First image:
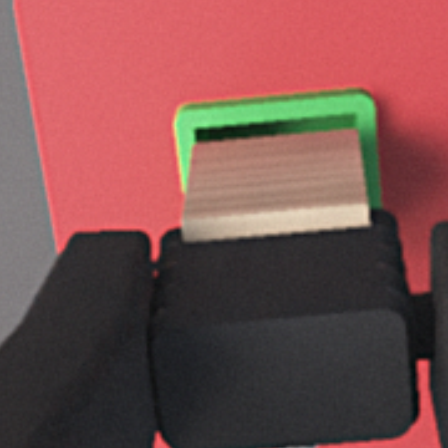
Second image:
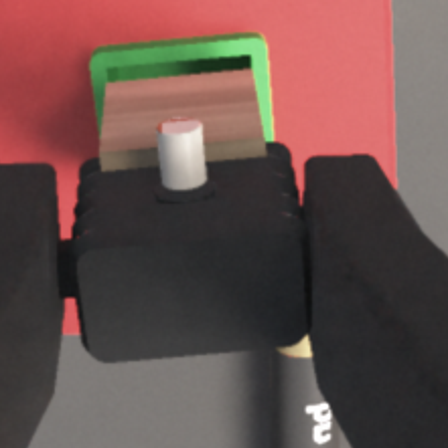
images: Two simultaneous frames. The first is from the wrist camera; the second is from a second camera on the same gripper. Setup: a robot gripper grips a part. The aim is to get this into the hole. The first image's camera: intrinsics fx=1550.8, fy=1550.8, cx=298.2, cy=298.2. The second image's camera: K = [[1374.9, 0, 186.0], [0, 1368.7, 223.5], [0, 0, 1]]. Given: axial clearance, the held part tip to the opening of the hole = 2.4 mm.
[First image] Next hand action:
It's lined up and straight, so push it straight in.
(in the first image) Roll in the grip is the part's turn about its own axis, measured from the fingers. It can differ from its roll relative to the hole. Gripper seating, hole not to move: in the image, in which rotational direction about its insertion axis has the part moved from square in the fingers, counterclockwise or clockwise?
Counterclockwise
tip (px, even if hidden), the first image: (282, 204)
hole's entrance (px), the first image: (282, 196)
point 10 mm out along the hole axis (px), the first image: (283, 232)
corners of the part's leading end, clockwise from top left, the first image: (205, 146), (345, 132), (356, 260), (221, 272)
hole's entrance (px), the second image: (185, 127)
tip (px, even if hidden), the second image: (186, 135)
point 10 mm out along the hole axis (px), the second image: (187, 160)
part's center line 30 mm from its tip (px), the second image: (191, 251)
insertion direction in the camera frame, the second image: [-0.02, -0.44, 0.90]
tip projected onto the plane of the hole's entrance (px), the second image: (185, 128)
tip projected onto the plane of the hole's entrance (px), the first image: (282, 195)
